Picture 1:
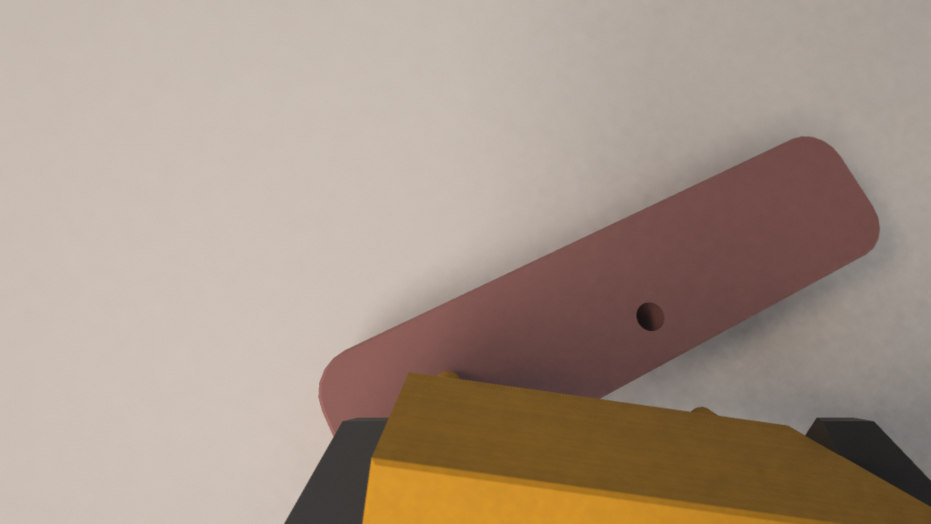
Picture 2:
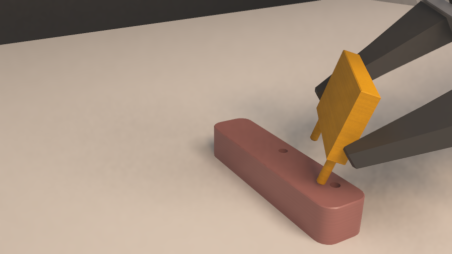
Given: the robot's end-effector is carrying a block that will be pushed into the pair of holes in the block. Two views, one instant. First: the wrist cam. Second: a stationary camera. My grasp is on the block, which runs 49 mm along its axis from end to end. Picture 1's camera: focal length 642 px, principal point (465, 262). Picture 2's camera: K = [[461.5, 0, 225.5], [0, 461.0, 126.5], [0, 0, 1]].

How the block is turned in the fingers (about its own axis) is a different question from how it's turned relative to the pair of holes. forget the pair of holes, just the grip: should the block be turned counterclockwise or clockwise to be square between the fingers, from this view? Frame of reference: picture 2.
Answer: counterclockwise

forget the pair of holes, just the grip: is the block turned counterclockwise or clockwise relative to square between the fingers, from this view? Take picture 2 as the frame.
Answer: clockwise

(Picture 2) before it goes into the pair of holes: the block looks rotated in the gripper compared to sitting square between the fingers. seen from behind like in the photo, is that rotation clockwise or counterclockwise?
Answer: clockwise

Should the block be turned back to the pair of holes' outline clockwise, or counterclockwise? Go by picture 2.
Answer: counterclockwise

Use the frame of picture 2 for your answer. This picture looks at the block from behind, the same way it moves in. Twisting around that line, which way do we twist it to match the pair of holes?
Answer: Counterclockwise.

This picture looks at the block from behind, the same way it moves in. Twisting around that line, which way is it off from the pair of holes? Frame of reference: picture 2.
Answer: Clockwise.

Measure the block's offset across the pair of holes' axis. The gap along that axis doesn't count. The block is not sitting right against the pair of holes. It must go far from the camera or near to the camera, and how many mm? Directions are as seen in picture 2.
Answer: Near to the camera, by 4.5 mm.

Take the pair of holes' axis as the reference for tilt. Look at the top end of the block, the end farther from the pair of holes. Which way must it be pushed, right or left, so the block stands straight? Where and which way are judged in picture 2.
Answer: Left

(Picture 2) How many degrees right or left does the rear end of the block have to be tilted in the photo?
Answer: 18° left.

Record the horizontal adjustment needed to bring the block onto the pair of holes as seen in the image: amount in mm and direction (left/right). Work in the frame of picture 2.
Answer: 4.1 mm left

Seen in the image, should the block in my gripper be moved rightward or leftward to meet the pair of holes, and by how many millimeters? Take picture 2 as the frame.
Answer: Leftward, 4.1 mm

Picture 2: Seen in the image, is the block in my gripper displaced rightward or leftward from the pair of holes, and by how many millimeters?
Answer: Rightward, 4.1 mm

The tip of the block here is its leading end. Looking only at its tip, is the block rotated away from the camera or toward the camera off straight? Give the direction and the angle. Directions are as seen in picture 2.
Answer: Away from the camera, 2°

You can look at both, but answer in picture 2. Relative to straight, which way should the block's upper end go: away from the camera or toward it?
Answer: Its upper end should go away from the camera.
